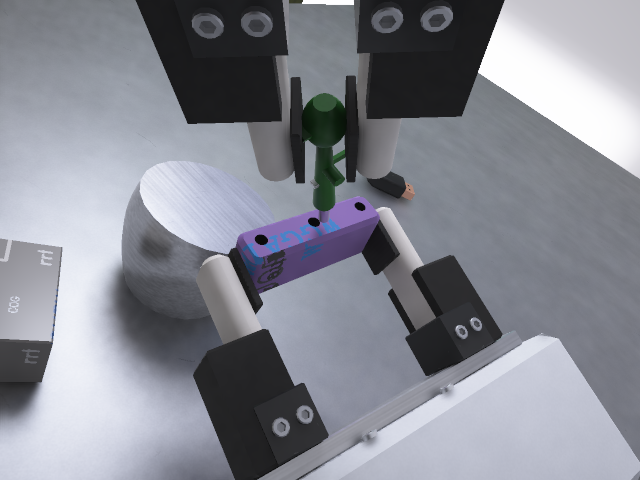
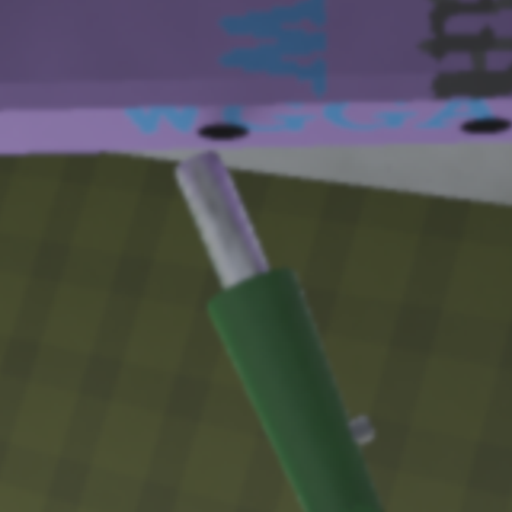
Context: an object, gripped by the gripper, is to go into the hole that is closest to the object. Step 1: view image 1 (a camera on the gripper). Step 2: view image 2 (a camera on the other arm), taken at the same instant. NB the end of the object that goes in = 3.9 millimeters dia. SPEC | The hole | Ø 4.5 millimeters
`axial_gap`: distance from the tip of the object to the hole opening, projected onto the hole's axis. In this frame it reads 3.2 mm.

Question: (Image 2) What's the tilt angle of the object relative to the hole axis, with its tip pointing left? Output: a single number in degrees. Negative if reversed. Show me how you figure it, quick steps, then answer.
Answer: Tip at (197, 162)
20 mm back along its center line: (290, 383)
If it were straight, that would be at (198, 405)
The difference has a component of 92.0 px right
At about 12.72 px/mm, that's 92.0 / 12.72 = 7.2 mm
Its tail end leans asin(7.2 / 20) = 21° that way, so its tip points left
=> 21
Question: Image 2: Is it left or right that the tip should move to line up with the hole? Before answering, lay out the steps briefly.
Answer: Tip at (197, 162), hole at (223, 132)
Gap along the axis ≈ 3.2 mm
Pushed straight in, it lands at (197, 125)
Its miss has a component of 25.8 px left
Scale that way ≈ 12.1 px/mm
Offset = 25.8 / 12.1 = 2.1 mm
=> right
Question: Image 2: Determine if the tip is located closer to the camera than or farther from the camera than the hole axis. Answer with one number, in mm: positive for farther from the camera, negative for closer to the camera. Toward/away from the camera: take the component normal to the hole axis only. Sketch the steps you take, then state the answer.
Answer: Image 2: tip at (197, 162), hole at (223, 132)
Image 1: tip at (323, 218), hole at (314, 222)
Let g be the gap along the axis, d the offset away from image 2's camera, and s the offset to the right in image 2
s ≈ -2.1 mm
In image 2 it looks 2.5 mm out along the axis: 0.95 g + 0.33 d = 2.5
In image 1 it looks 2.7 mm across the axis (right is positive): -0.74 d - 0.68 s = 2.7
Solving: g = 3.2 mm, d = -1.7 mm
=> -1.7
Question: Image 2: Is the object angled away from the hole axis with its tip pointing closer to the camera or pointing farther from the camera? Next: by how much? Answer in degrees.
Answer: farther, 5°
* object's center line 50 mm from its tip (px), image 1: (324, 126)
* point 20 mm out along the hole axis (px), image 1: (330, 181)
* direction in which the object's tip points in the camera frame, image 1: [0.00, 0.43, 0.90]
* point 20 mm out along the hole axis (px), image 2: (225, 368)
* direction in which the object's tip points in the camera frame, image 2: [-0.37, -0.89, 0.27]
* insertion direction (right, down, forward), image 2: [-0.01, -0.98, 0.21]
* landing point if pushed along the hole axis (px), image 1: (321, 224)
